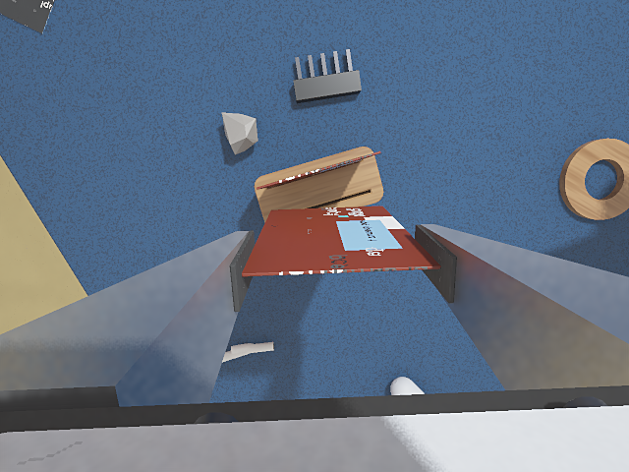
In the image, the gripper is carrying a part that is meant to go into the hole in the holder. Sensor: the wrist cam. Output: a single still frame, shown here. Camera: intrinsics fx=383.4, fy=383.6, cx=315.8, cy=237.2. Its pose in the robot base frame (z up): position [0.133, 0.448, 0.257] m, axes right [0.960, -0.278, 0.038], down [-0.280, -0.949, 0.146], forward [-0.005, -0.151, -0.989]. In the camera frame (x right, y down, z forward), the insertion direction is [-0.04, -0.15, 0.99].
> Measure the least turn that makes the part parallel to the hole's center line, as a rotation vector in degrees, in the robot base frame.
[-7, 3, 0]
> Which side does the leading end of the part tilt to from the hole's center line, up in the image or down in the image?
up
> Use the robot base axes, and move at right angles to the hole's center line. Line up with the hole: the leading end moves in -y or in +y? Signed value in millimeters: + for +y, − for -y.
0
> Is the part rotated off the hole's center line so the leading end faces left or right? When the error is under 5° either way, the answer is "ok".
ok
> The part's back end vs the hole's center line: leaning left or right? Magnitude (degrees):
1° left
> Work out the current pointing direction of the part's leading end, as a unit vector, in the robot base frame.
[0.05, 0.12, -0.99]
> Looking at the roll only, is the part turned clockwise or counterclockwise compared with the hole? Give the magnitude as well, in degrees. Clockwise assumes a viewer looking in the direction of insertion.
14° clockwise
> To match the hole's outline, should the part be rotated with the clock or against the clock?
against
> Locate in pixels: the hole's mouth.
(323, 204)
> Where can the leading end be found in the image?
(326, 208)
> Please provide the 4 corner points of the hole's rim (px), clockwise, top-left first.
(277, 216), (368, 190), (369, 192), (278, 219)
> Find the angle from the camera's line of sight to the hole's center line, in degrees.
5
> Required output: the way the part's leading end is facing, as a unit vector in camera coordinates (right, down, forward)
[-0.02, -0.27, 0.96]
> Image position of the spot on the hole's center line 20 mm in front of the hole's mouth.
(325, 207)
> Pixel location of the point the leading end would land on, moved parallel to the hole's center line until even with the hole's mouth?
(323, 205)
